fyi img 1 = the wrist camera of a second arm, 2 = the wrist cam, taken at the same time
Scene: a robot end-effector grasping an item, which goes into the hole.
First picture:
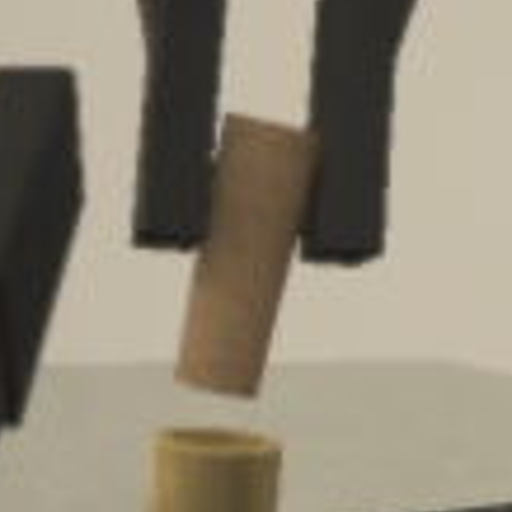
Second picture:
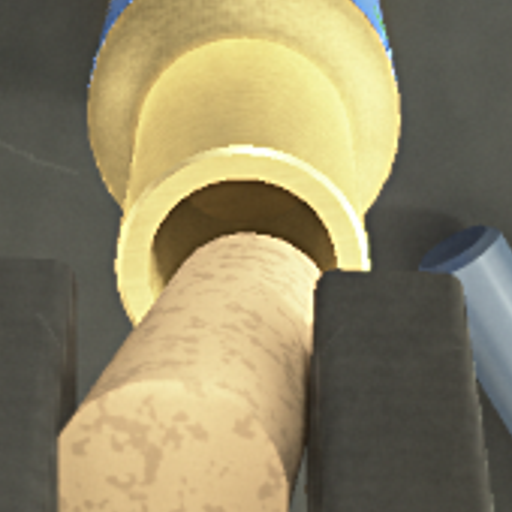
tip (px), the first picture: (215, 387)
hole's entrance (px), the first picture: (216, 438)
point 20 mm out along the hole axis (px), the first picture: (230, 275)
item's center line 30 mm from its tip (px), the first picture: (268, 146)
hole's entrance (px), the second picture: (243, 269)
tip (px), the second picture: (250, 314)
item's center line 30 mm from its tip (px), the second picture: (175, 476)
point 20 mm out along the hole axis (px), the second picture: (242, 369)
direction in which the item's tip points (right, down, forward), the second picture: [0.00, -0.31, 0.95]
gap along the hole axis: 6.1 mm
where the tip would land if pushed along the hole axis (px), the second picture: (250, 285)
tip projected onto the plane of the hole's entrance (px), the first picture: (211, 436)

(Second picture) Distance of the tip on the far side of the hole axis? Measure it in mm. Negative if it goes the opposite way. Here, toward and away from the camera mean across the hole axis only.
1.1

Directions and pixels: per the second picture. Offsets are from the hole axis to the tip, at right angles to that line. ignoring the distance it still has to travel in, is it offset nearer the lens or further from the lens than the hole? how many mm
further from the lens, 1.1 mm

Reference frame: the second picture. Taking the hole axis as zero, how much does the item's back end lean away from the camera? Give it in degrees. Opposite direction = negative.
-1

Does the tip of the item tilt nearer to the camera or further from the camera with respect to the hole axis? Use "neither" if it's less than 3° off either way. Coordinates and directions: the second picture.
neither

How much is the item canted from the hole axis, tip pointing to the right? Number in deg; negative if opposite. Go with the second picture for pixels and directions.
7

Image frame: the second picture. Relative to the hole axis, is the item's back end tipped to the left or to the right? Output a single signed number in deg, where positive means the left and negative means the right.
7
